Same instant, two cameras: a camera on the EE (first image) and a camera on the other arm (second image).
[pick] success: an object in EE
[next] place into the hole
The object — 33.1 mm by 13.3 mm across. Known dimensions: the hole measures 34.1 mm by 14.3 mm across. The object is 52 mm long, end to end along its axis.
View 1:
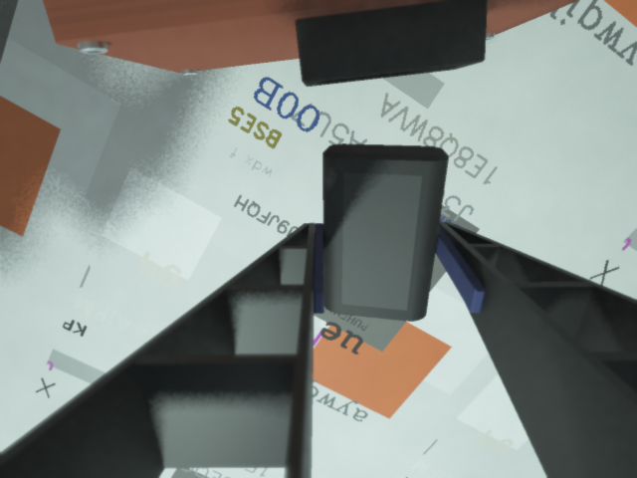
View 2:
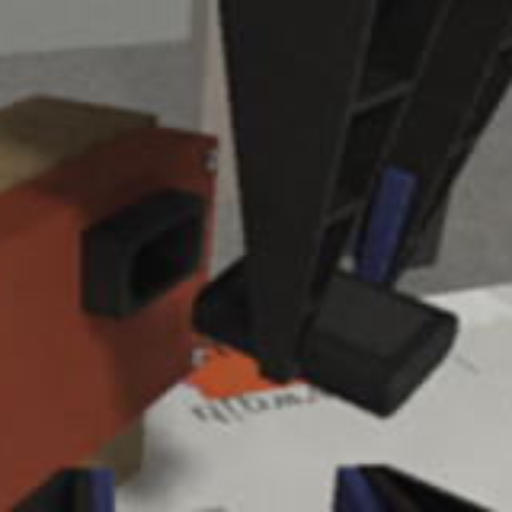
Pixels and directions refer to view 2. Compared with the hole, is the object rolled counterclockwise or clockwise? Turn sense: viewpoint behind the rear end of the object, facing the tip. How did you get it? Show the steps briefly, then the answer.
Across its tip, its midline runs from [226, 302] to [229, 264]
Matched to the hole, that would run from [223, 303] to [232, 263]
So it's rolled about 10° counterclockwise
=> Counterclockwise
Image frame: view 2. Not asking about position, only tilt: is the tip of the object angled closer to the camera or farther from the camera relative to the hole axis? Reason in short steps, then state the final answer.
If it were straight, the object would be seen about 67° from end-on
It's seen about 65° from end-on
Its rear end leans 67 - 65 = 2° closer to the camera, so its tip points farther from the camera
=> Farther
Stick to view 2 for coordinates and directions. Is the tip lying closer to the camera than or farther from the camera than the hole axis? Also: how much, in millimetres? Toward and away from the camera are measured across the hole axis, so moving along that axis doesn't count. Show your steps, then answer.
View 2: tip at [228, 283], hole at [166, 257]
View 1: tip at [384, 148], hole at [385, 75]
Let g be the gap along the axis, d the offset away from view 2's camera, and s the offset downward in view 2
s ≈ 2.6 mm
In view 2 it looks 16.0 mm out along the axis: 0.89 g + 0.45 d = 16.0
In view 1 it looks -1.2 mm across the axis (right is positive): 0.83 d - 0.56 s = -1.2
Solving: g = 17.8 mm, d = 0.3 mm
=> 0.3 mm farther
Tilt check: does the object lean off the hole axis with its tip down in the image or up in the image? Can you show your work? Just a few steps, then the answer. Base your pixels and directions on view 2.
Tip at [228, 283]
50 mm back along its center line: [418, 365]
If it were straight, that would be at [432, 334]
The difference has a component of 33.5 px down in the image
At about 4.7 px/mm, that's 33.5 / 4.7 = 7.1 mm
Its rear end leans asin(7.1 / 50) = 8° that way, so its tip points up in the image
=> Up
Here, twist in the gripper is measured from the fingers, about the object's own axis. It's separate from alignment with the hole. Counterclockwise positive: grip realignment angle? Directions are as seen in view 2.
-10°
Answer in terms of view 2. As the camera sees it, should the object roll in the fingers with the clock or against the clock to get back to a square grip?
with the clock
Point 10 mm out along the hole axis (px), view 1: [387, 118]
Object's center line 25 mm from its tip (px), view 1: [378, 233]
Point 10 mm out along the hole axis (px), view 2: [201, 265]
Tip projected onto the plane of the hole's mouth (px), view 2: [164, 267]
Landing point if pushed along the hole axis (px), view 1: [381, 76]
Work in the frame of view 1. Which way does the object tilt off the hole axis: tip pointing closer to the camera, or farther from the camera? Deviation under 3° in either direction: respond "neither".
Closer
